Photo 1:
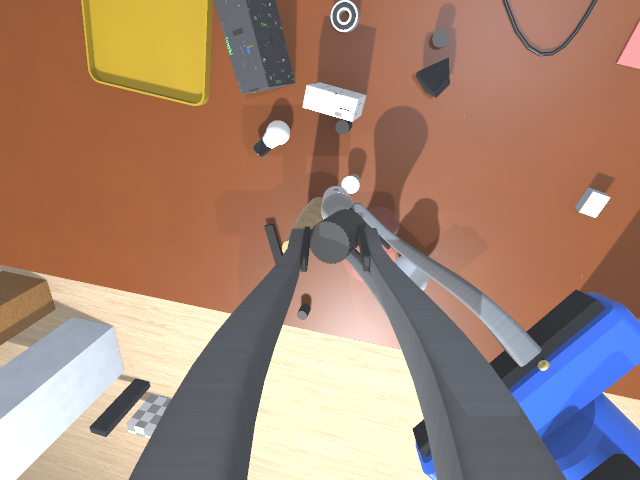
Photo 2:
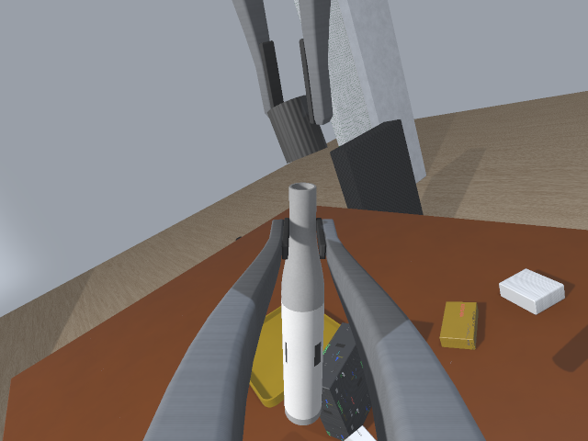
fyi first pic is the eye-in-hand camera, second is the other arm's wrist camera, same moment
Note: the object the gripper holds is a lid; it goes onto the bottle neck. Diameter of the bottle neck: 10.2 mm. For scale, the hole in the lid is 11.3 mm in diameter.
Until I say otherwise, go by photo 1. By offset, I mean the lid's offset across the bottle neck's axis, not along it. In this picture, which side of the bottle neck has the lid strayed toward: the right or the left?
It has strayed toward the right.
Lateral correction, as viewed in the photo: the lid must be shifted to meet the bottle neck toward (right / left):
Left
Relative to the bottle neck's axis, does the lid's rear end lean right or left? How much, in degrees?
23 degrees left
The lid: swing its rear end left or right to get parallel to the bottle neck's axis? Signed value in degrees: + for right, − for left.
23
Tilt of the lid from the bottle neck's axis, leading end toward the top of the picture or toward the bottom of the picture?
up
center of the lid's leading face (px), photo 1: [347, 228]
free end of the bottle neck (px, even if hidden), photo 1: [340, 224]
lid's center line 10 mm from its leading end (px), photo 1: [337, 236]
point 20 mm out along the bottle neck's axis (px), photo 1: [342, 232]
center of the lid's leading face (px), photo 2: [307, 155]
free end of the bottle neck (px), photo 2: [302, 186]
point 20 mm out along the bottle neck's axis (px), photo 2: [302, 130]
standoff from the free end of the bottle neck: 11.7 mm
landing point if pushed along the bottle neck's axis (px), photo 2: [307, 187]
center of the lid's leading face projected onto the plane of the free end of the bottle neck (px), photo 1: [346, 223]
